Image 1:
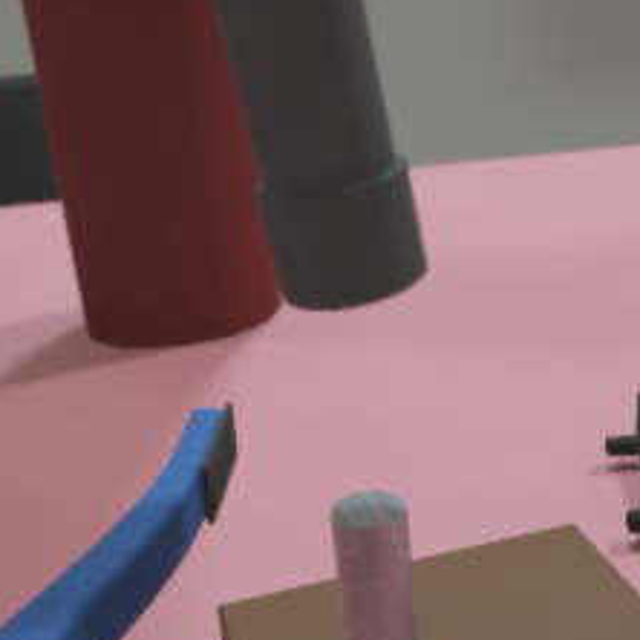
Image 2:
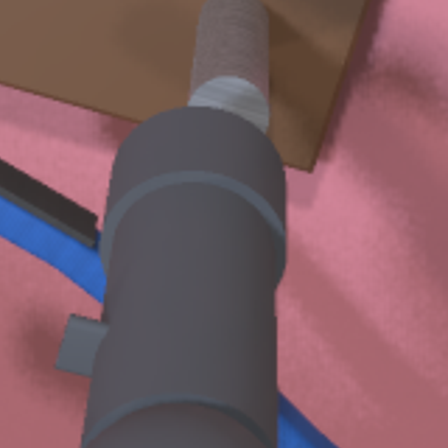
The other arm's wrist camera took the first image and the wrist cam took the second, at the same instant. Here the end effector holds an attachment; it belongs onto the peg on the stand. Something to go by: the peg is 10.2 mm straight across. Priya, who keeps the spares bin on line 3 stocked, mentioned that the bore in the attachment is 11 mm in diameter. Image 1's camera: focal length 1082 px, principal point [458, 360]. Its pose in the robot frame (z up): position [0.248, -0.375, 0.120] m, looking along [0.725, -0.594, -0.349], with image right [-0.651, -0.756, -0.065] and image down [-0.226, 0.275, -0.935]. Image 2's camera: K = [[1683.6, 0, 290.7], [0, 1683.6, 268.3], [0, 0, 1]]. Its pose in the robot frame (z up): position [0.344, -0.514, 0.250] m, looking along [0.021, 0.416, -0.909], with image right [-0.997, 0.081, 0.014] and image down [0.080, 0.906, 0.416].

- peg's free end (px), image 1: [368, 508]
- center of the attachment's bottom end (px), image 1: [355, 281]
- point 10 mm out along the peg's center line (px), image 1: [360, 439]
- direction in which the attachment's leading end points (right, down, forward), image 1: [0.18, 0.89, 0.42]
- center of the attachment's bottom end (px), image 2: [198, 183]
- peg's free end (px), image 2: [228, 115]
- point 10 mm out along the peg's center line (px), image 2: [226, 144]
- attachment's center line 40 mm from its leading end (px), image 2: [182, 413]
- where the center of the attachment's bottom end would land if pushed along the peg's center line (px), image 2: [207, 92]
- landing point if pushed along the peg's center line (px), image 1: [377, 494]
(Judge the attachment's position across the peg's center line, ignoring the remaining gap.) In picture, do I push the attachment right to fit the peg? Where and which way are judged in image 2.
Yes
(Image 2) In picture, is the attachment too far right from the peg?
No
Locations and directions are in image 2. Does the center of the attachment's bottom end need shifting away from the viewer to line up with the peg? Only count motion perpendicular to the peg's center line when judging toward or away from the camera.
yes
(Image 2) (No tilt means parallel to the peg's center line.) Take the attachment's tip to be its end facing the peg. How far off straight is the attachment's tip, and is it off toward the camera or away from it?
8°, toward the camera
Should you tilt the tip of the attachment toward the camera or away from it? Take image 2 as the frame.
away
